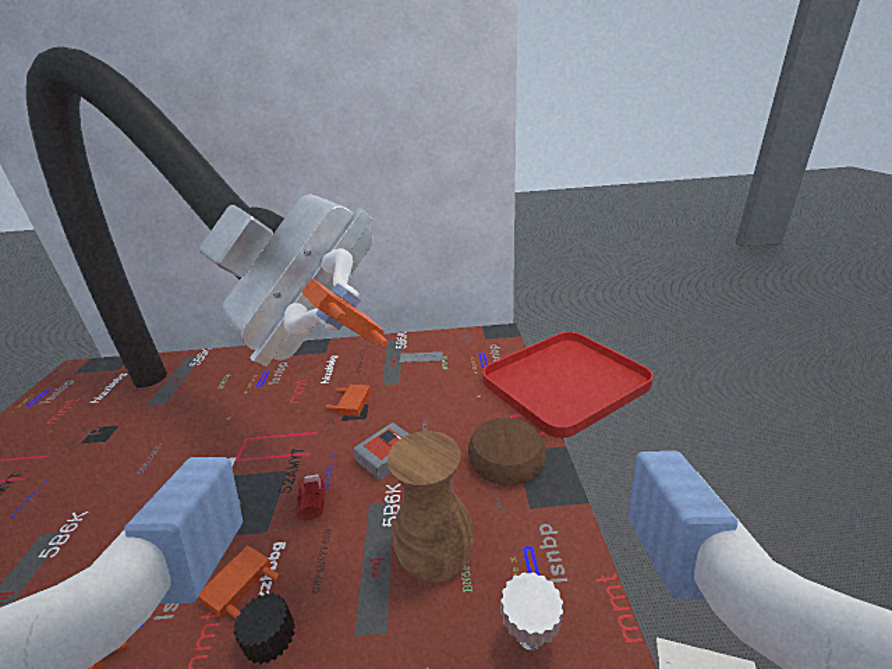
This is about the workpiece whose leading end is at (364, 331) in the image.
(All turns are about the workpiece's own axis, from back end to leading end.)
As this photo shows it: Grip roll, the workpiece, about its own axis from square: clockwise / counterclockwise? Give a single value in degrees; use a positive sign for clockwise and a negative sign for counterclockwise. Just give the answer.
0
